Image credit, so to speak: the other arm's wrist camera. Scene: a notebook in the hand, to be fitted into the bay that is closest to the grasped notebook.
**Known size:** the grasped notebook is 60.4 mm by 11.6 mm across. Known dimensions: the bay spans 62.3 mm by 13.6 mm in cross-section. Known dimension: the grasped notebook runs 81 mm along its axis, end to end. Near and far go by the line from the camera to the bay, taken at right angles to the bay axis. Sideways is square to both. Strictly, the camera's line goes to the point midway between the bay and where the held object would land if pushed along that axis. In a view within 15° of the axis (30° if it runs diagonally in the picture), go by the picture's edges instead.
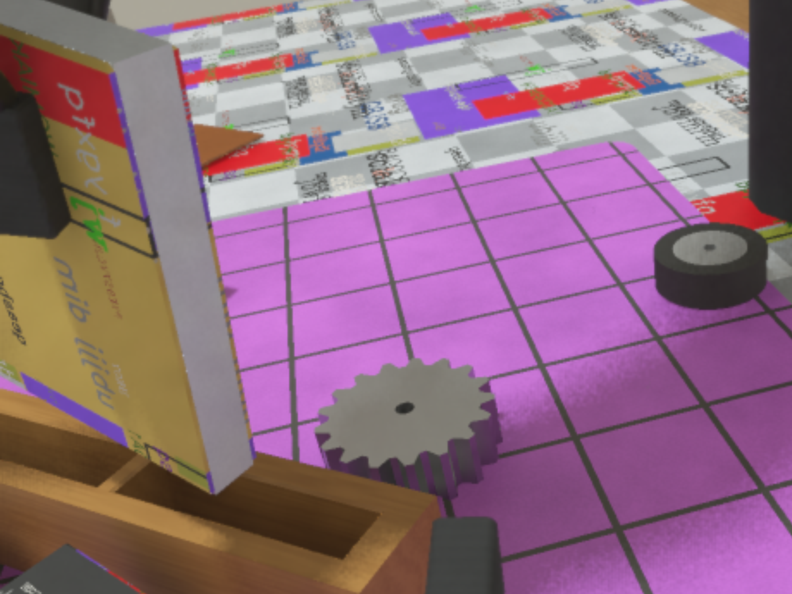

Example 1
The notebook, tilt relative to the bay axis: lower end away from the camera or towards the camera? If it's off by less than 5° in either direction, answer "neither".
Away

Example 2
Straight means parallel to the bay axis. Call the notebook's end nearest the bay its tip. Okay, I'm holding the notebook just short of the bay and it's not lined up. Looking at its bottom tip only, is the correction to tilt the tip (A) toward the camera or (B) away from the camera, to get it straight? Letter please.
A

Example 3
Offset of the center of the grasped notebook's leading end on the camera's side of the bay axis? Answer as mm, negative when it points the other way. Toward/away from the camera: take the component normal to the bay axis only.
-9.9

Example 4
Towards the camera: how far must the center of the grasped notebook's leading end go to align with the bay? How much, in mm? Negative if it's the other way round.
9.9

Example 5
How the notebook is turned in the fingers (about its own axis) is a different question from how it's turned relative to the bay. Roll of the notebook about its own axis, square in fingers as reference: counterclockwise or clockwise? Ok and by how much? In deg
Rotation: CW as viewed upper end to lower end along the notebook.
26.2° clockwise

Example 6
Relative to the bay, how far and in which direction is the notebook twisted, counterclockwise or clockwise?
It's twisted 5.3° clockwise.

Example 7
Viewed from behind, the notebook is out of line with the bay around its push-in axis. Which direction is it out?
Clockwise

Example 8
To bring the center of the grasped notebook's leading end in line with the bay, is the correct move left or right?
Right

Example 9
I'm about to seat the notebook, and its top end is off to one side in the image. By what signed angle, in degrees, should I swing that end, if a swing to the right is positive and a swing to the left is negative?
-5.9°

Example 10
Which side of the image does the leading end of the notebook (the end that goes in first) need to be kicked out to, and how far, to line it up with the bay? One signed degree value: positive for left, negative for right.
-5.9°
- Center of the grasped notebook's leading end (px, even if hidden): (122, 417)
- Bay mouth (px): (241, 500)
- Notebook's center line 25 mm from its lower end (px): (91, 317)
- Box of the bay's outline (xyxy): [112, 452, 380, 557]
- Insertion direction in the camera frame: [0.11, 0.82, 0.56]
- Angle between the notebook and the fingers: 0.0°
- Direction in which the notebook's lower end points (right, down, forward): [-0.07, 0.77, 0.64]
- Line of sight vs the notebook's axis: 50.2°
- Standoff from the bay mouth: 23.3 mm
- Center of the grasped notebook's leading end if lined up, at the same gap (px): (206, 412)
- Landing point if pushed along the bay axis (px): (162, 503)
